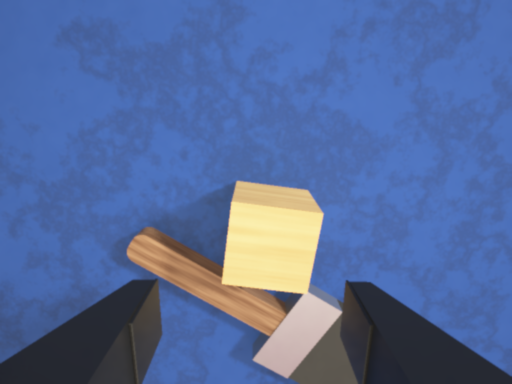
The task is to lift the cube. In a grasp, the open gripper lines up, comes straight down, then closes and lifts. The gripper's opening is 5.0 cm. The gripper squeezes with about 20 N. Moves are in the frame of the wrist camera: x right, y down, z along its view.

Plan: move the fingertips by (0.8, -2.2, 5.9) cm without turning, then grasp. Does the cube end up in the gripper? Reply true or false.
true

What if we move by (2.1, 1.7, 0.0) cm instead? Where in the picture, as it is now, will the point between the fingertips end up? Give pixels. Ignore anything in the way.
(329, 370)

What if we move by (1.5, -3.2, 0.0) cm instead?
(305, 191)
